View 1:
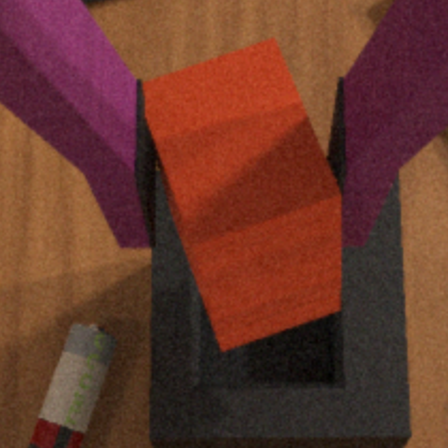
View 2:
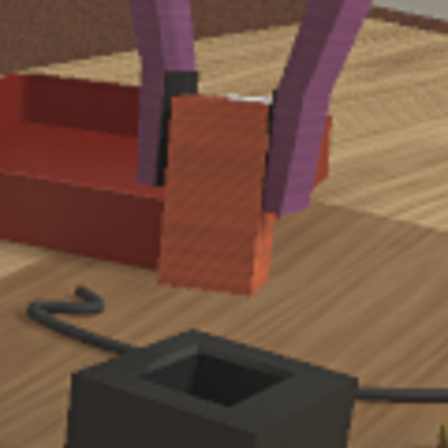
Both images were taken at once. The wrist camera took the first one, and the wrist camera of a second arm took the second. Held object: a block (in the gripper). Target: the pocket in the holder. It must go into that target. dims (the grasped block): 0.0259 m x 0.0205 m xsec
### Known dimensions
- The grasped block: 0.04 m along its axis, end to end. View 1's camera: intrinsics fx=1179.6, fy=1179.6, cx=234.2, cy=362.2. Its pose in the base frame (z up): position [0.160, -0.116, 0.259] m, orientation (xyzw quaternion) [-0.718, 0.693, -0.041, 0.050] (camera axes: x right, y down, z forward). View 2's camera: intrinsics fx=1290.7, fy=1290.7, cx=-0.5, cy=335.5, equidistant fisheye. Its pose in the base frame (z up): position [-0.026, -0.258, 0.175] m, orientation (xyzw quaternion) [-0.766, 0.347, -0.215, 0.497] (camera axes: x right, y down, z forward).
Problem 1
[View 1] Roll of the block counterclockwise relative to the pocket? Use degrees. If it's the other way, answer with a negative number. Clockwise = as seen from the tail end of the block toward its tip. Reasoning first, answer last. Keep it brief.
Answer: Across its tip, its midline runs from (196, 282) to (312, 242)
Matched to the pocket, that would run from (193, 264) to (316, 260)
So it's rolled about 19° counterclockwise
=> 19
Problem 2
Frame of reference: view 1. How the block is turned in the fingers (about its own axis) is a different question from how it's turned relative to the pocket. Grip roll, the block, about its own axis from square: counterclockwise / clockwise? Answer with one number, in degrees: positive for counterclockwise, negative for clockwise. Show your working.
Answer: Across its tip, its midline runs from (196, 282) to (312, 242)
Square in the fingers, that would run from (193, 264) to (316, 260)
So it's rolled about 19° counterclockwise
=> 19
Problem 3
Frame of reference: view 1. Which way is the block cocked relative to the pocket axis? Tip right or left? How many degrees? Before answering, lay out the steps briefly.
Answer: Tip at (254, 262)
30 mm back along its center line: (241, 176)
If it were straight, that would be at (255, 187)
The difference has a component of 15.2 px left
At about 7.05 px/mm, that's 15.2 / 7.05 = 2.2 mm
Its tail end leans asin(2.2 / 30) = 4° that way, so its tip points right
=> 4° right
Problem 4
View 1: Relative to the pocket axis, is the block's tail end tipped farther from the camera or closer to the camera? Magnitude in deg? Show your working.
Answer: If it were straight, the block would be seen about 21° from end-on
It's seen about 24° from end-on
Its tail end leans 24 - 21 = 3° farther from the camera, so its tip points closer to the camera
=> 3° farther
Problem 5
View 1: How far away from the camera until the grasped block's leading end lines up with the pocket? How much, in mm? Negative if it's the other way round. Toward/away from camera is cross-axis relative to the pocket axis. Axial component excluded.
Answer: 0.5
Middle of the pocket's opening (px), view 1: (266, 301)
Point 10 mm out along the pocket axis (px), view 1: (267, 282)
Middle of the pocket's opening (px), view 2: (212, 373)
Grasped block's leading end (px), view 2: (214, 281)
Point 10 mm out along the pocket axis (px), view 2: (217, 331)
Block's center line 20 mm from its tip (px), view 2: (222, 192)
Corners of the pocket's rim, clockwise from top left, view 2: (130, 373), (199, 346), (289, 373), (226, 404)
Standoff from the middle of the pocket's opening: 21.2 mm
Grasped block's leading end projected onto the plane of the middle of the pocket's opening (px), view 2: (203, 371)
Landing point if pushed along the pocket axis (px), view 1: (254, 303)
